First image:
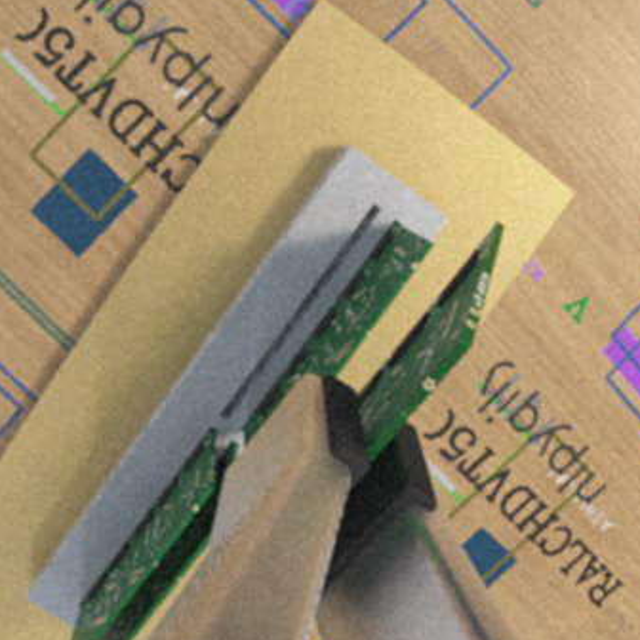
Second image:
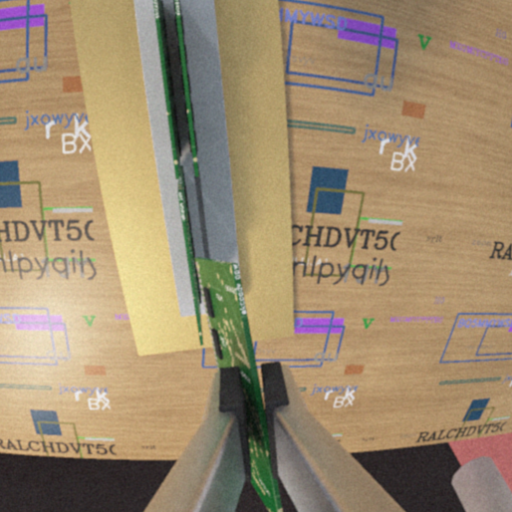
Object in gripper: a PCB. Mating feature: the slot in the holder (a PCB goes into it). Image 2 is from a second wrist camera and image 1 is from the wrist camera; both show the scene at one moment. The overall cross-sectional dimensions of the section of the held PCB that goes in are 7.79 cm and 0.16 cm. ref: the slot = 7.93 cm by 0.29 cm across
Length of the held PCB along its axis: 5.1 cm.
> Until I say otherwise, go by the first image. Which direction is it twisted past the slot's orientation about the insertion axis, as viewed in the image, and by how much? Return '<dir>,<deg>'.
counterclockwise,1.9
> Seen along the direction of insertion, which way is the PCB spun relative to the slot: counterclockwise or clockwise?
It's spun counterclockwise.
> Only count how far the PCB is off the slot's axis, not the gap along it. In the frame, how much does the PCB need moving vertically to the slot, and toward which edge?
7.7 mm, toward the bottom edge
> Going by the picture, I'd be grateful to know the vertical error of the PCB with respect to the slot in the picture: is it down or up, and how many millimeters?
Up, 7.7 mm
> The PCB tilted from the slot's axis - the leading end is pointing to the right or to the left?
Right
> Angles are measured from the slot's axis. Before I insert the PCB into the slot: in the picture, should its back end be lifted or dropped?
Lifted
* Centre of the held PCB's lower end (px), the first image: (375, 379)
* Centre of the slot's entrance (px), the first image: (299, 314)
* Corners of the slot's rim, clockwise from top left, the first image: (372, 204), (380, 210), (227, 419), (219, 414)
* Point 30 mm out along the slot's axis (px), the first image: (308, 337)
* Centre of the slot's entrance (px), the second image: (204, 235)
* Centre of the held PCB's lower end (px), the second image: (218, 363)
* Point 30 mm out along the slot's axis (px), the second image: (207, 259)
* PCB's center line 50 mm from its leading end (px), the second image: (261, 413)
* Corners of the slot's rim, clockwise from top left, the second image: (192, 164), (198, 164), (214, 297), (209, 298)
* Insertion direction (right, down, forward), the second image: [-0.09, -0.52, 0.85]
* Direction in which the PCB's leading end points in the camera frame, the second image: [-0.24, -0.14, 0.96]
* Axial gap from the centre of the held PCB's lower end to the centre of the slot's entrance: 97.0 mm
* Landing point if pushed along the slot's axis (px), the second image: (205, 252)
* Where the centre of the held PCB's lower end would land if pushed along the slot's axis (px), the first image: (320, 288)
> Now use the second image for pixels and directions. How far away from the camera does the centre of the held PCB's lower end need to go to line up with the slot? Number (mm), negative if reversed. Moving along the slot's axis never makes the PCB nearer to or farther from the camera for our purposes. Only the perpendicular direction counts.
-10.0
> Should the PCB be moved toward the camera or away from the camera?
toward the camera
